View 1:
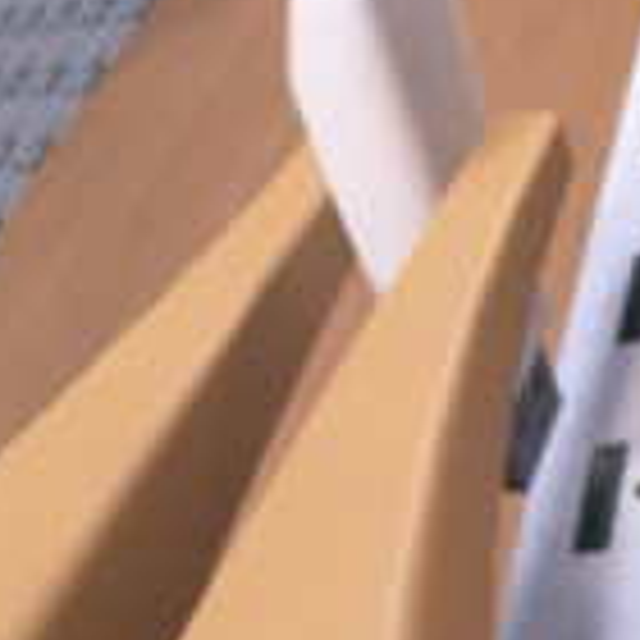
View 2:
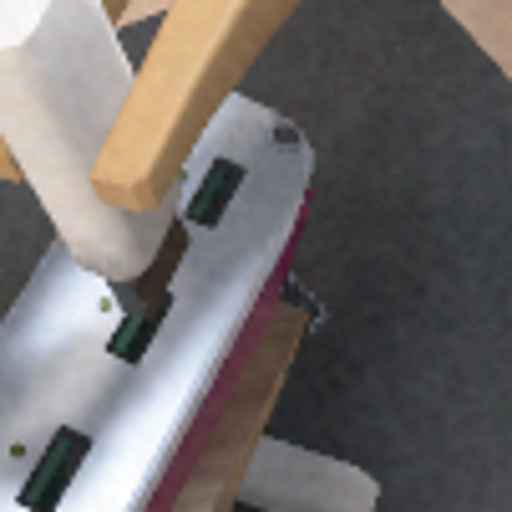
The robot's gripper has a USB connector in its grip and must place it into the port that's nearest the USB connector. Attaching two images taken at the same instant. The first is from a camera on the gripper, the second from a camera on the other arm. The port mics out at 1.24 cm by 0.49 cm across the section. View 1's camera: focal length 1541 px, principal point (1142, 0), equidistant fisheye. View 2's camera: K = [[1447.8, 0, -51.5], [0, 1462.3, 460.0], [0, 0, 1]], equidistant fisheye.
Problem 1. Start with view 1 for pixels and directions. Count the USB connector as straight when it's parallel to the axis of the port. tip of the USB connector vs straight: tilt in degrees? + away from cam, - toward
+9°
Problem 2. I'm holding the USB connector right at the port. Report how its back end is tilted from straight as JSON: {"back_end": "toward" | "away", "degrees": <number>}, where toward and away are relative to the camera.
{"back_end": "toward", "degrees": 9}
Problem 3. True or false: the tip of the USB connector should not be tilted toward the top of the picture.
False
